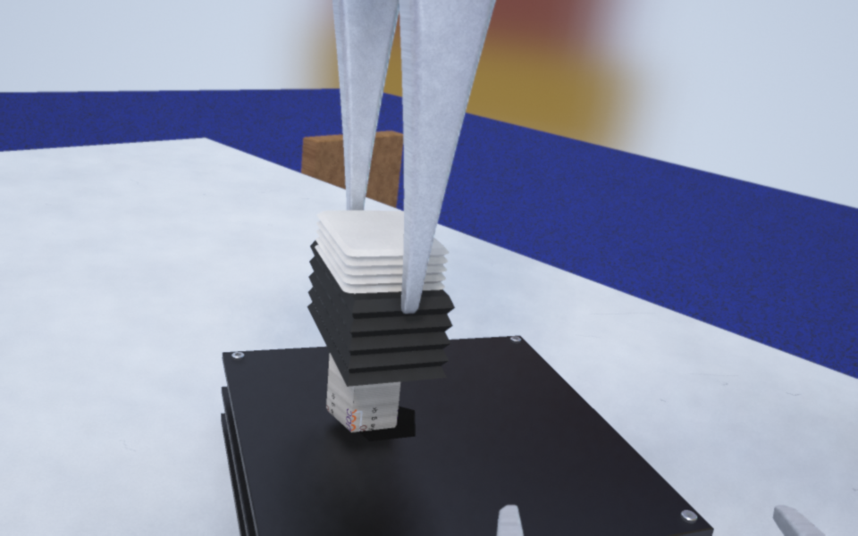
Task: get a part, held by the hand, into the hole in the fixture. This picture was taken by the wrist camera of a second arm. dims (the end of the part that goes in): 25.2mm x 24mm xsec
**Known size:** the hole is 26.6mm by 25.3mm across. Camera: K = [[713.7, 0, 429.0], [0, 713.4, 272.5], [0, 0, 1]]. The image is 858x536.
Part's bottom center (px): (365,413)
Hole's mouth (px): (383,420)
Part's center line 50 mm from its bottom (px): (375,277)
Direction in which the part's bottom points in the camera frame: [-0.10, 0.94, 0.34]
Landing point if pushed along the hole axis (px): (364,422)
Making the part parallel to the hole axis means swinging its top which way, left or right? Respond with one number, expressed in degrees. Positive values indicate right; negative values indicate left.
1
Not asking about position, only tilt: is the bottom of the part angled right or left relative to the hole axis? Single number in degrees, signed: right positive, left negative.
1
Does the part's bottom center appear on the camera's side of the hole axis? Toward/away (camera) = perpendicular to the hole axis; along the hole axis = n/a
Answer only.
Yes
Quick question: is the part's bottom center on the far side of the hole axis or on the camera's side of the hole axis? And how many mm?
Camera's side, 2.5 mm
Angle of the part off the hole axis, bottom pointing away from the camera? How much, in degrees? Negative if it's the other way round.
-1
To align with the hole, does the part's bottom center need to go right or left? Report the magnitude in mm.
Right, 6.4 mm
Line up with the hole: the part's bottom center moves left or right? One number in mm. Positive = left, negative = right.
-6.4
